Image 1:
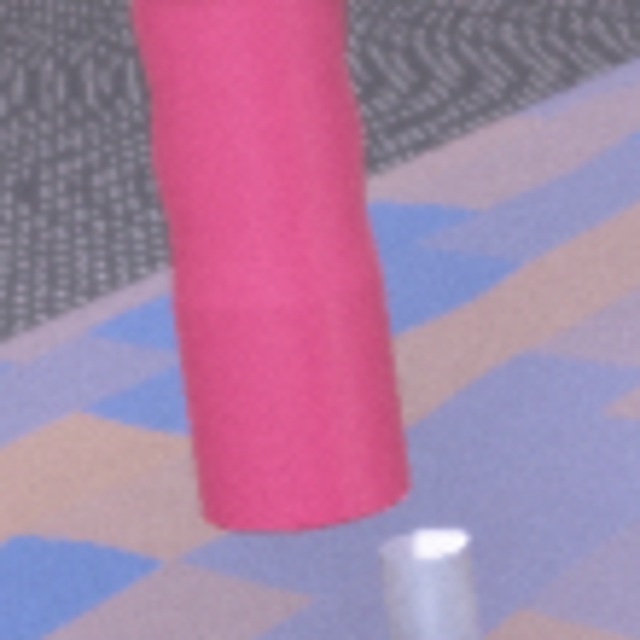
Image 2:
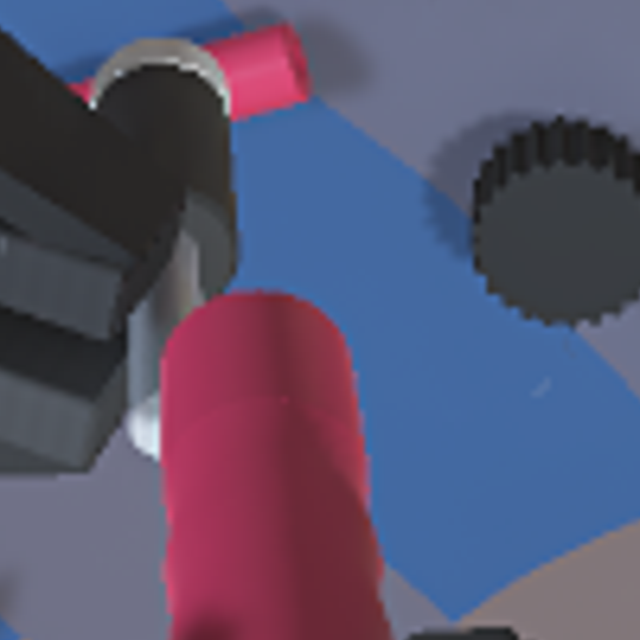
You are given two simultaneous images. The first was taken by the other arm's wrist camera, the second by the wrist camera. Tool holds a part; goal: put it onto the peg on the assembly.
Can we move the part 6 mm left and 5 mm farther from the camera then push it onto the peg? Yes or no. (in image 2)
Yes. It's already straight, so go ahead.
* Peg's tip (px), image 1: (422, 544)
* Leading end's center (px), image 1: (307, 502)
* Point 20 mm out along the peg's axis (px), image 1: (378, 209)
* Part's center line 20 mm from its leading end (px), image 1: (262, 178)
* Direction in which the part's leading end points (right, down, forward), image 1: [0.13, 0.99, 0.09]
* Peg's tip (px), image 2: (168, 425)
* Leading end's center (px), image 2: (255, 371)
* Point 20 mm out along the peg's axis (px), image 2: (172, 606)
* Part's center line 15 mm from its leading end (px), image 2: (267, 500)
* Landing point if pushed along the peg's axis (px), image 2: (254, 354)
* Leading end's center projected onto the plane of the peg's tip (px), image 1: (311, 536)
